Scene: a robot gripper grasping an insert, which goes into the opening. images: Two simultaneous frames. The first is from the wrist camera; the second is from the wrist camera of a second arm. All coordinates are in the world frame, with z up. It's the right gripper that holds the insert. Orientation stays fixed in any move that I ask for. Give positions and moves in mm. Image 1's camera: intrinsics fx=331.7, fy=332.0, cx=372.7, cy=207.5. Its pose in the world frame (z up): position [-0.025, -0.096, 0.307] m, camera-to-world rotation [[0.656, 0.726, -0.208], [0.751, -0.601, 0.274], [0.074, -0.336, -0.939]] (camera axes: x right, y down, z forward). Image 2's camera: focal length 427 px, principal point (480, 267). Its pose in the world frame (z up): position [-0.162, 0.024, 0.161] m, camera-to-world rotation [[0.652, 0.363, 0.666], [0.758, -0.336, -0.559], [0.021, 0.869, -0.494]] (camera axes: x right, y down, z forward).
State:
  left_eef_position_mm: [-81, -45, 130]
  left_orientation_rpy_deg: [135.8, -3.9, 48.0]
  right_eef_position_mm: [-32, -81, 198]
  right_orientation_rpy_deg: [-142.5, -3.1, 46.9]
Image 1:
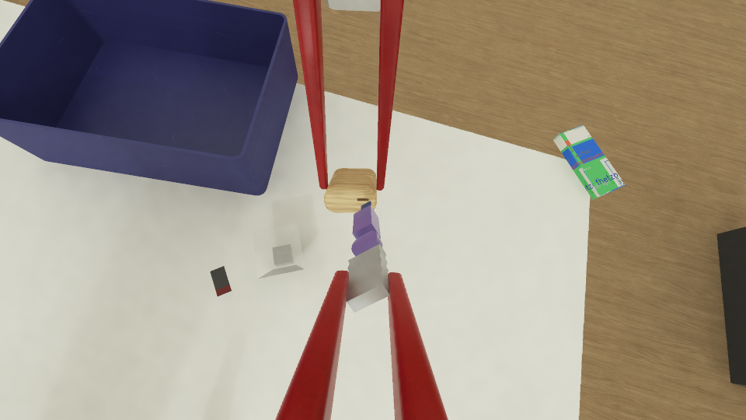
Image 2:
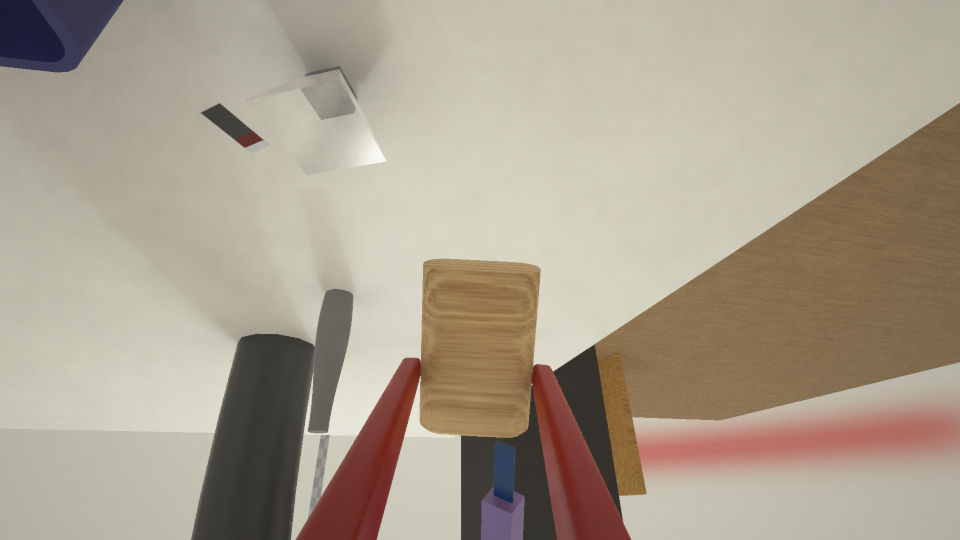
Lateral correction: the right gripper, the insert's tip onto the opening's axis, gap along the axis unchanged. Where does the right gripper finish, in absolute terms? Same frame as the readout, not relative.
[-33, -82, 198]
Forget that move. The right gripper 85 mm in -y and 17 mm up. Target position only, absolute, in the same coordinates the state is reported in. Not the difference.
[-32, -166, 215]
